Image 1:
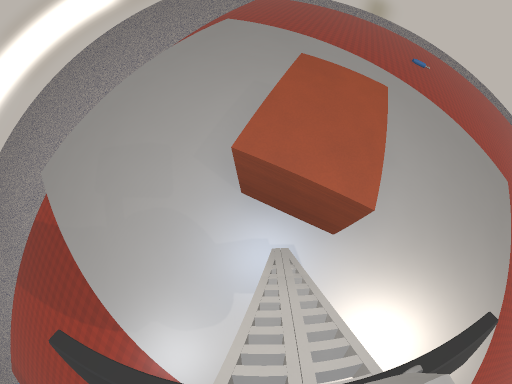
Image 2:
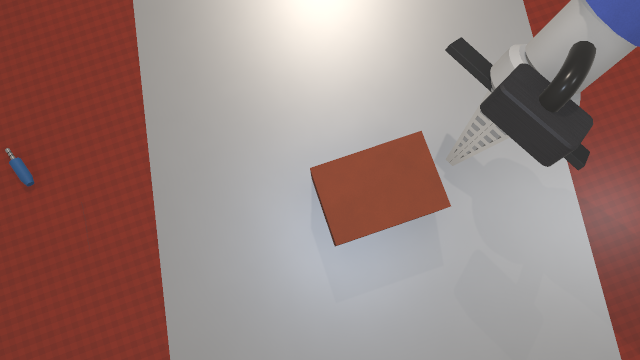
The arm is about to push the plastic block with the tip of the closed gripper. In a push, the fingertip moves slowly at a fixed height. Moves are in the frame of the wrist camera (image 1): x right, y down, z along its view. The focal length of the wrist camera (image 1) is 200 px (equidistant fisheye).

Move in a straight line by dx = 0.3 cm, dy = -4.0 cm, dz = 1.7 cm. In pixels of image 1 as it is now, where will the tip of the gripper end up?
[282, 176]

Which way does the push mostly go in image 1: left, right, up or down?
up

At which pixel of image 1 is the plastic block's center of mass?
[321, 134]

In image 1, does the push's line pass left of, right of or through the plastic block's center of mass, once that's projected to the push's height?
Left of it

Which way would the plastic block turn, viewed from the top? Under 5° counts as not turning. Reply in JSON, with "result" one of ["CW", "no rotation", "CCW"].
{"result": "CW"}

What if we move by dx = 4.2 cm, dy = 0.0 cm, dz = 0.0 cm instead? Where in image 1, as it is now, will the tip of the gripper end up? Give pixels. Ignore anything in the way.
[353, 249]

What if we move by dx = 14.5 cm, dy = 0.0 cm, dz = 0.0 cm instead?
[456, 231]

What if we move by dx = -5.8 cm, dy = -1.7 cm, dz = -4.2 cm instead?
[119, 235]

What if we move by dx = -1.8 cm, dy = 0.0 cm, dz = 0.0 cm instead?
[245, 253]
